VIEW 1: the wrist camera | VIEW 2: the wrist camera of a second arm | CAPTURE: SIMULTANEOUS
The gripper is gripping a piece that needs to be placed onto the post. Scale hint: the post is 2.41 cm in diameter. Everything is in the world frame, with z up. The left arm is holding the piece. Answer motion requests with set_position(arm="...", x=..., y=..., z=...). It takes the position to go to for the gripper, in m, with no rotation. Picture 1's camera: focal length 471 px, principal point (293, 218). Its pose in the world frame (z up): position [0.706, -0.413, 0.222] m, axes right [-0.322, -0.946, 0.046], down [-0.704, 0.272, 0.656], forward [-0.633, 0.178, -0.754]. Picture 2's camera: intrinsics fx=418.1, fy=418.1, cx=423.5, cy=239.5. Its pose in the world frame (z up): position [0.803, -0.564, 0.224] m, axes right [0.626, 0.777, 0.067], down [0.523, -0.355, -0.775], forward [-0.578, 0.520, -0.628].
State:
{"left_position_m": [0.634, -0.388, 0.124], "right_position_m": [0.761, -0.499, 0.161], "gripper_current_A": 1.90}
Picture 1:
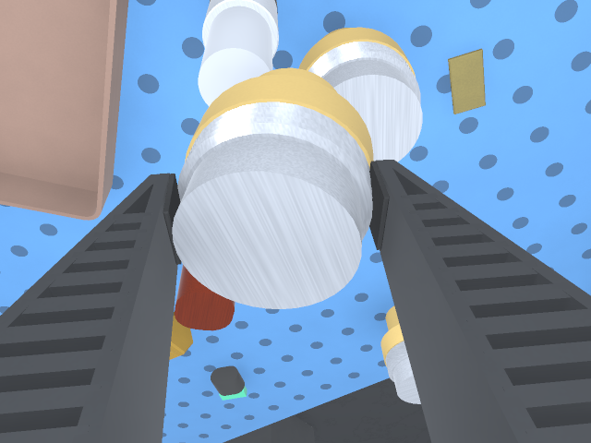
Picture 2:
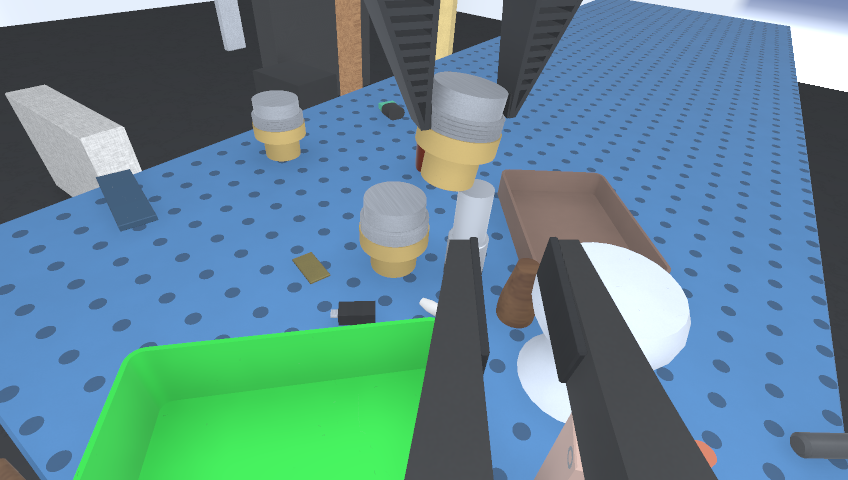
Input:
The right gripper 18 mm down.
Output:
set_position(arm="right", x=0.761, y=-0.499, z=0.143)
